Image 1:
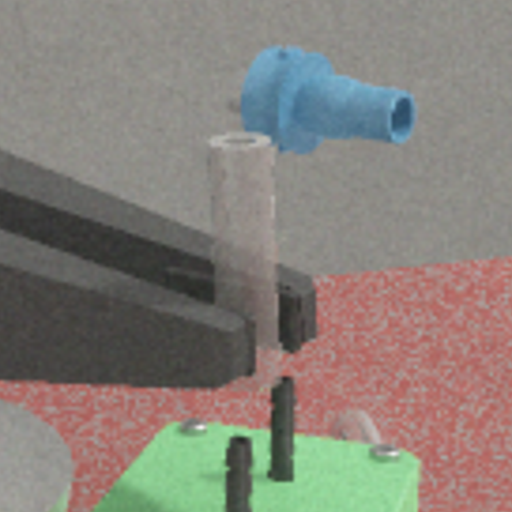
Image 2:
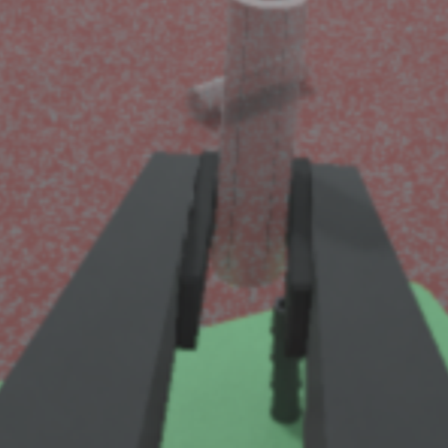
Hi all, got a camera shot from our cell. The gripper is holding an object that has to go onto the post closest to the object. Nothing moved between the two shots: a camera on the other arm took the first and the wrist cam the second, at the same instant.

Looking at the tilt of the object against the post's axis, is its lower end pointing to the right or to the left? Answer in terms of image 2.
Left
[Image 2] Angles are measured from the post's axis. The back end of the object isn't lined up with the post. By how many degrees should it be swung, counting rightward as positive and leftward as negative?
-4.2°
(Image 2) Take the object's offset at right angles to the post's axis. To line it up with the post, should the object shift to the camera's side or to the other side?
the other side
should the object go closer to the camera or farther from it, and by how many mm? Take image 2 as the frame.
farther from the camera, 1.7 mm
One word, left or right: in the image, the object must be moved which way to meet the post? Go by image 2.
right
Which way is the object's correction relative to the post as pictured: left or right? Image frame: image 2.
Right
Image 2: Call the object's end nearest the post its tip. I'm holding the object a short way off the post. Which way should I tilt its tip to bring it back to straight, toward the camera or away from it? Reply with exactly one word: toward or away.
toward
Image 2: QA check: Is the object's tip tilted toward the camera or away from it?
The tip is tilted 1.8° away from the camera.
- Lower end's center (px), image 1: (249, 381)
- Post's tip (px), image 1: (239, 439)
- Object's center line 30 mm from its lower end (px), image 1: (241, 177)
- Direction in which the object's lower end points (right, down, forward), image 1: [0.06, 0.98, 0.18]
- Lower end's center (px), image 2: (247, 264)
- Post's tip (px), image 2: (286, 303)
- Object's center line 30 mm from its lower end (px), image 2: (265, 35)
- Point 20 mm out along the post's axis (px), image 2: (287, 157)
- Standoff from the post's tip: 6.8 mm
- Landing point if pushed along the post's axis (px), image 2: (247, 313)
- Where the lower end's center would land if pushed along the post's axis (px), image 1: (248, 427)
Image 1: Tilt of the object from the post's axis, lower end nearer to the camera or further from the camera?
Further
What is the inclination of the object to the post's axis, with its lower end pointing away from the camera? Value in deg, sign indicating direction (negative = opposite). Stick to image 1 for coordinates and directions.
2.5
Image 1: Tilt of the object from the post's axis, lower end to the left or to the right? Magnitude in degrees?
Right, 3.8°
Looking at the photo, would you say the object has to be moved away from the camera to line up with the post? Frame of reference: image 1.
No
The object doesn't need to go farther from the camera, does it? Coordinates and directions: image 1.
No, it doesn't.
